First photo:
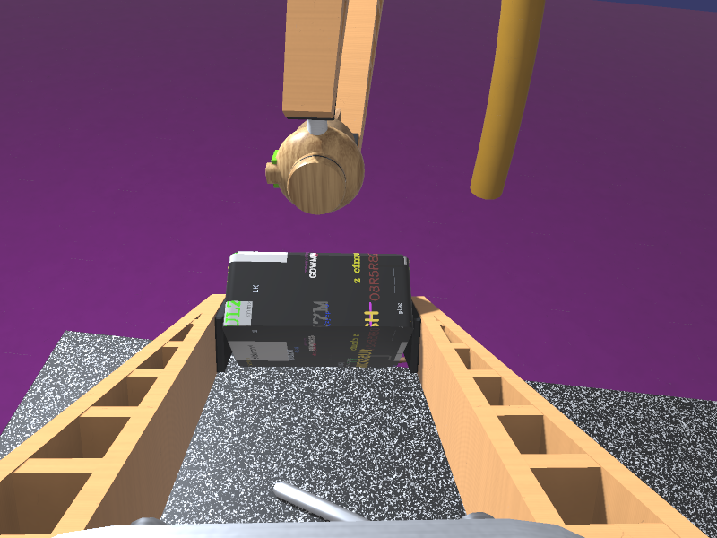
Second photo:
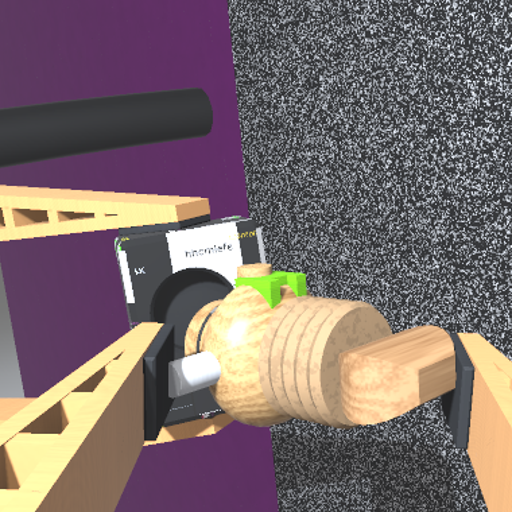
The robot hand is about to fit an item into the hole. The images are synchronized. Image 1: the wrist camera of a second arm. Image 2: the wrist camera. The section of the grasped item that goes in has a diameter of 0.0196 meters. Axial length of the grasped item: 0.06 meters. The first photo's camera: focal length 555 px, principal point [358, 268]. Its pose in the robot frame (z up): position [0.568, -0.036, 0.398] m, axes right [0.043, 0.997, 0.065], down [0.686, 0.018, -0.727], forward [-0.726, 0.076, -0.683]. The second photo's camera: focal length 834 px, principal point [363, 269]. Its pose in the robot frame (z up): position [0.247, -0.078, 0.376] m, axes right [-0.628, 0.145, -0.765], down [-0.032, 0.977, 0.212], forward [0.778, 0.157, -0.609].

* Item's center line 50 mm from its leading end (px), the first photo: [325, 140]
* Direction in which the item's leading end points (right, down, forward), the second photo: [-0.78, -0.06, 0.63]
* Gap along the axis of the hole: 31.8 mm
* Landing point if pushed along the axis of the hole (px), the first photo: [314, 275]
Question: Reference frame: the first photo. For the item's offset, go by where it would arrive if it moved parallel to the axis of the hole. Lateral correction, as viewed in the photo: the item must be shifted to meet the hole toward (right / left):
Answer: Left
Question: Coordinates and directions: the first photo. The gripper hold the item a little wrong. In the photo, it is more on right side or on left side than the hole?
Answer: Right side
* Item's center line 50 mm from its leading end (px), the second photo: [392, 371]
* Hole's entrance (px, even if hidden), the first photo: [307, 275]
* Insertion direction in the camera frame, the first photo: [0.02, 0.90, -0.44]
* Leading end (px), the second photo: [217, 342]
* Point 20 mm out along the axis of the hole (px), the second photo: [207, 324]
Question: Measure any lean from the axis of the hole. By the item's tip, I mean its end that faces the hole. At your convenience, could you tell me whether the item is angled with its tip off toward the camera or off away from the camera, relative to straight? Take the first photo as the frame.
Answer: Toward
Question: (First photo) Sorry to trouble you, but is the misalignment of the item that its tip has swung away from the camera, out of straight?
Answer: No
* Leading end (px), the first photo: [316, 189]
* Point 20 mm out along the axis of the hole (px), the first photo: [308, 219]
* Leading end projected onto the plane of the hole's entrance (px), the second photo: [197, 319]
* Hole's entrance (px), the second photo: [196, 311]
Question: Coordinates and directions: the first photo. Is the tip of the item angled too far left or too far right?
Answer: Too far left
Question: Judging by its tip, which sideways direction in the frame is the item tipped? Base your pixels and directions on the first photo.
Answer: Left
